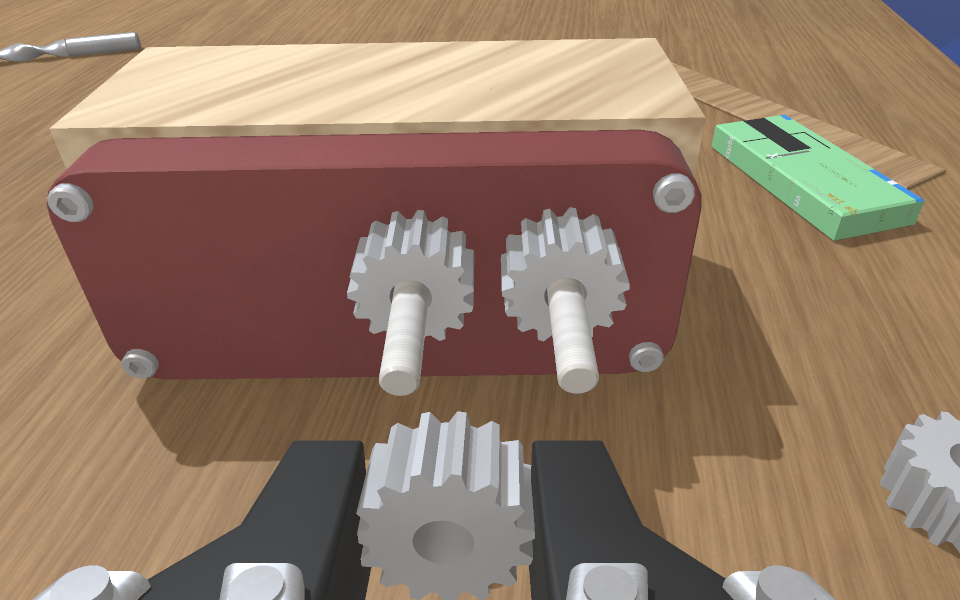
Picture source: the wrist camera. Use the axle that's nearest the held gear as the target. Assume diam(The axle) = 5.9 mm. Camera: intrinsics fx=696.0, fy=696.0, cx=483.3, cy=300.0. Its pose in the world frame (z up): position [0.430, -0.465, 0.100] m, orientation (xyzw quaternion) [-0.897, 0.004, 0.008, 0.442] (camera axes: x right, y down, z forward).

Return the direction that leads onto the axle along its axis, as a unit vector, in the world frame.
[0.00, 1.00, 0.00]
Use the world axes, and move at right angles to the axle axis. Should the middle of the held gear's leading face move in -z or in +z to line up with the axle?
+z
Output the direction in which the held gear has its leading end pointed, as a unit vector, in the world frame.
[0.03, 0.99, -0.15]
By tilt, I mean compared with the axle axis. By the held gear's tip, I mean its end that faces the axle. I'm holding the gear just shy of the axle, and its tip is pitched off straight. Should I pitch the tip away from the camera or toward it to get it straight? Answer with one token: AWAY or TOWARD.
TOWARD
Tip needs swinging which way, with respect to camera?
Toward the camera.
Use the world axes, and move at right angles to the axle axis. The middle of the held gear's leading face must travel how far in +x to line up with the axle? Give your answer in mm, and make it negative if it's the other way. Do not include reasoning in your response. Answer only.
-7.8
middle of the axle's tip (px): [399, 383]
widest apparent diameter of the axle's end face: 35 px
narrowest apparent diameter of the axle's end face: 25 px
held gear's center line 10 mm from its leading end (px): [443, 537]
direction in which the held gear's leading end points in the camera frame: [0.03, -0.49, 0.87]
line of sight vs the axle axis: 45°
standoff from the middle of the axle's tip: 15.0 mm
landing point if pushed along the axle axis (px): [454, 392]
